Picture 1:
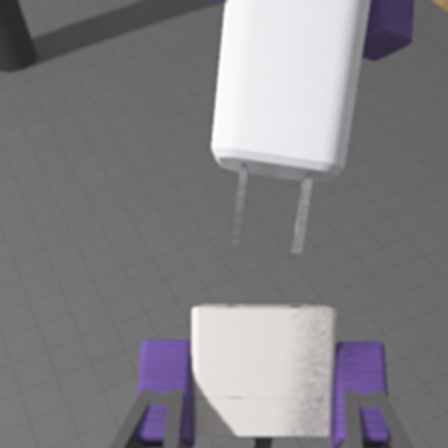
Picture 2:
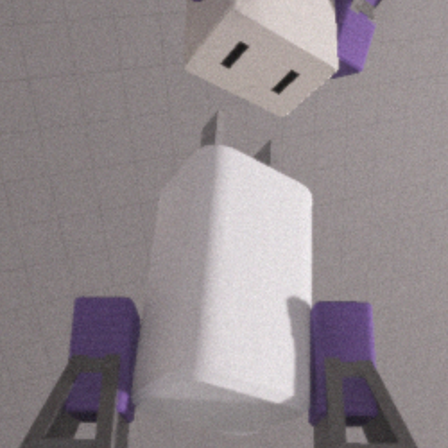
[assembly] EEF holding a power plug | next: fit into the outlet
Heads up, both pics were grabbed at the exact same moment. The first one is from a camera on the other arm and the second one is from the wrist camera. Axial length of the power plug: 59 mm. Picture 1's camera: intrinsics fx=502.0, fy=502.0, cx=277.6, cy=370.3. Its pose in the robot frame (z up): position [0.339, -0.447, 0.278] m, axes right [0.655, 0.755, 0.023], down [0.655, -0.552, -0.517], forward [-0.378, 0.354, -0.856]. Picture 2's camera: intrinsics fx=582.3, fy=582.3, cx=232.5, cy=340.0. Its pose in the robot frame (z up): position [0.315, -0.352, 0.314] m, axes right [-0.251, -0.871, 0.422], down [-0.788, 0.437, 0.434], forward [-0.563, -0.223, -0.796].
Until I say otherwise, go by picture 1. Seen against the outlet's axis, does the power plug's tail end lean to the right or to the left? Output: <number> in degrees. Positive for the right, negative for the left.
6.8
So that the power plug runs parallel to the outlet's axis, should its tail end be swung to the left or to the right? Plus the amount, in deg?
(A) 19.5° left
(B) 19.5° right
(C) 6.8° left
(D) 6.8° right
C
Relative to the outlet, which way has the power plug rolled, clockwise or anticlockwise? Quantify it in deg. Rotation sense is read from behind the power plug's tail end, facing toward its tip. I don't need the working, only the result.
1.6° anticlockwise
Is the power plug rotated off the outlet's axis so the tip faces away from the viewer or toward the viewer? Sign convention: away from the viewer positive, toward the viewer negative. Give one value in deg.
4.8
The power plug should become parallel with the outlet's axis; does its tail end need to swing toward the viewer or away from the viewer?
Away
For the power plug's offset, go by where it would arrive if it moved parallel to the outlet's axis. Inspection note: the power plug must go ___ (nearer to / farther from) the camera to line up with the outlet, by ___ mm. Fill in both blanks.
Nearer to, 6.6 mm
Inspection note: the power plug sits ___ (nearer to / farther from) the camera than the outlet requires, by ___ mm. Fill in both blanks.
Farther from, 6.6 mm
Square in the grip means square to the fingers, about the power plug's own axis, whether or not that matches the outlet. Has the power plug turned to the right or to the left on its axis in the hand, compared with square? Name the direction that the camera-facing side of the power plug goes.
Left
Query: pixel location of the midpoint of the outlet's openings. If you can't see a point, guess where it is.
(264, 306)
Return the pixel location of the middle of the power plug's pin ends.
(266, 249)
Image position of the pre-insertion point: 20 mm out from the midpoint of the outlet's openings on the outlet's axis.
(265, 201)
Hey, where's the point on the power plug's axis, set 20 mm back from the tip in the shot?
(279, 146)
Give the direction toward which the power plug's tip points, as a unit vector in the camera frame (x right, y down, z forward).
[-0.13, 0.96, 0.24]
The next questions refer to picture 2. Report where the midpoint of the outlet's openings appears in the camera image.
(260, 69)
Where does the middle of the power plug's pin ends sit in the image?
(240, 134)
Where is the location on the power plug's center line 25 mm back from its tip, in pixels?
(232, 234)
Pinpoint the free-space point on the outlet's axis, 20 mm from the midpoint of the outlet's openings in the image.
(260, 154)
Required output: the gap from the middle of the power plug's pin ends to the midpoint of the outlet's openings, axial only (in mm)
11.5
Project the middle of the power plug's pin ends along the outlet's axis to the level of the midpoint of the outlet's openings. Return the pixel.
(240, 87)
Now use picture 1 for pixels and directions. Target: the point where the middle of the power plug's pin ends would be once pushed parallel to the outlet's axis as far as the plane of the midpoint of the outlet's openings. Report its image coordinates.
(266, 305)
